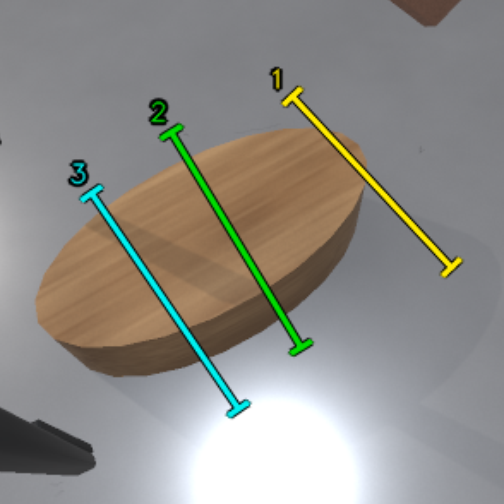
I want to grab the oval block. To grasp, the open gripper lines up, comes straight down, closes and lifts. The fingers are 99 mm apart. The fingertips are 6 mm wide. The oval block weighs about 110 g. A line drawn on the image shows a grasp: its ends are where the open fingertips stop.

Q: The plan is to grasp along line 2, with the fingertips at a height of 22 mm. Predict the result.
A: It's held firmly, and lifts cleanly.
